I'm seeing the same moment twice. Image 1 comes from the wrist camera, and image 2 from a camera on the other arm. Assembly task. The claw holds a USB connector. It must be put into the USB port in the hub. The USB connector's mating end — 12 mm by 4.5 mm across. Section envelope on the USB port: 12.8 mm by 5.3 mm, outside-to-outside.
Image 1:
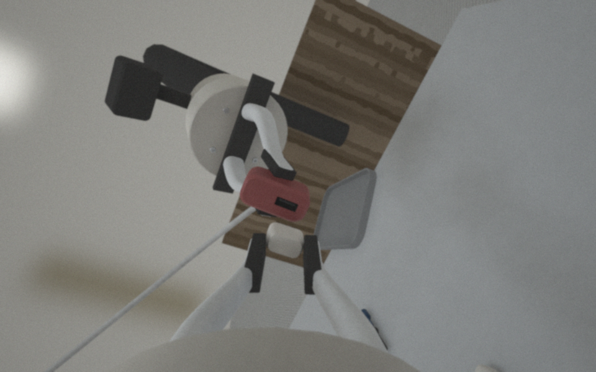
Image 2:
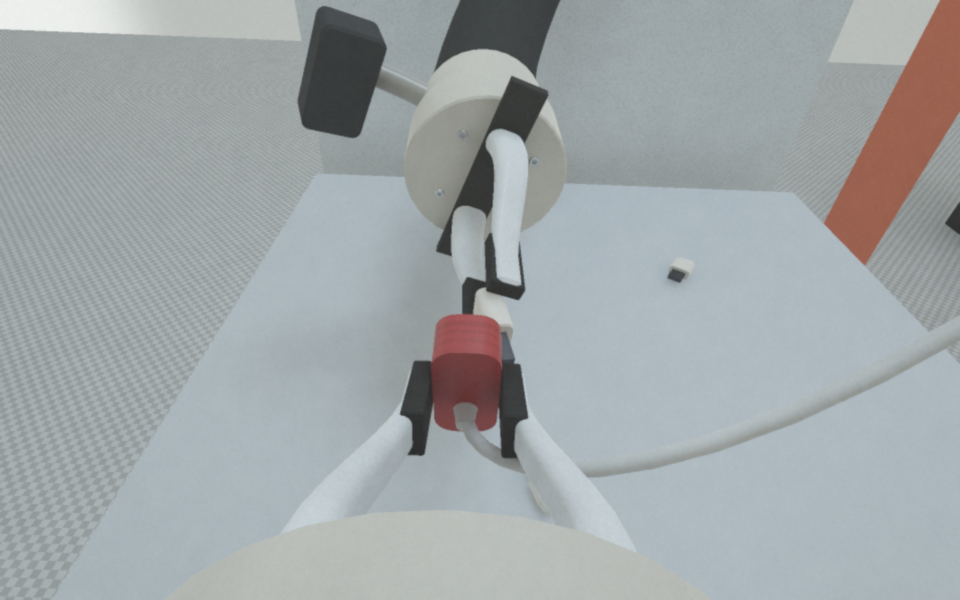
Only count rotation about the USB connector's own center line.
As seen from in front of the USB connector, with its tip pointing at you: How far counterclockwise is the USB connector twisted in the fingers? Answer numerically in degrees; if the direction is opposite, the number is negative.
17

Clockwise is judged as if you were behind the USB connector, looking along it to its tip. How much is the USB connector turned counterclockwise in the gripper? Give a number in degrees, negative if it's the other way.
-17

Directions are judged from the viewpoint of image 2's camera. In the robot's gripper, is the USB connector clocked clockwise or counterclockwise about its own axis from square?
Counterclockwise

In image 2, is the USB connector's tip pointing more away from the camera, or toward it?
Toward
